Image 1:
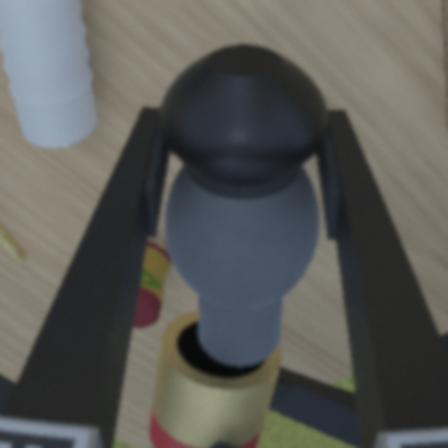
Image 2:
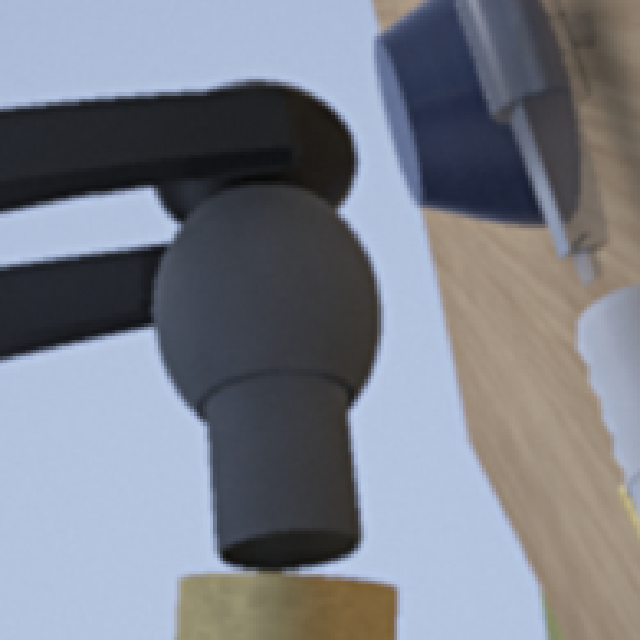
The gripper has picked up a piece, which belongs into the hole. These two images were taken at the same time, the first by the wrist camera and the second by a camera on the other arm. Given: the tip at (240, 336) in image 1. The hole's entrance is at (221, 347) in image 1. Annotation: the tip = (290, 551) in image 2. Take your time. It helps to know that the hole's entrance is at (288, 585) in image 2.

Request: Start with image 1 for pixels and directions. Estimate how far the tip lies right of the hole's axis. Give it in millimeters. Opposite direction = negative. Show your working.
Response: Tip at (240, 336), hole at (221, 347)
Gap along the axis ≈ 4.6 mm
Pushed straight in, it lands at (237, 348)
Its miss has a component of 15.7 px right
Scale that way ≈ 3.58 px/mm
Offset = 15.7 / 3.58 = 4.4 mm
=> 4.4

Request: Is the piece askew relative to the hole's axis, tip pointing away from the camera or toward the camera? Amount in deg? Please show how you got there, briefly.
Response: Tip at (240, 336)
50 mm back along its center line: (242, 193)
If it were straight, that would be at (273, 180)
The difference has a component of 15.3 px toward the camera
At about 1.96 px/mm, that's 15.3 / 1.96 = 7.8 mm
Its tail end leans asin(7.8 / 50) = 9° that way, so its tip points away from the camera
=> Away, 9°

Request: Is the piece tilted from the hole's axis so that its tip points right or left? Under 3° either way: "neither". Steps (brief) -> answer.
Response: Tip at (240, 336)
50 mm back along its center line: (242, 193)
If it were straight, that would be at (273, 180)
The difference has a component of 27.2 px left
At about 4.2 px/mm, that's 27.2 / 4.2 = 6.5 mm
Its tail end leans asin(6.5 / 50) = 7° that way, so its tip points right
=> Right
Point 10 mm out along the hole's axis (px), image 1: (227, 320)
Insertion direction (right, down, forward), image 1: [-0.15, 0.94, 0.30]
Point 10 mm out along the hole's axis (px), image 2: (290, 520)
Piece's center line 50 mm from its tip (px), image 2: (263, 266)
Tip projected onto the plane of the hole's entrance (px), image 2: (288, 582)
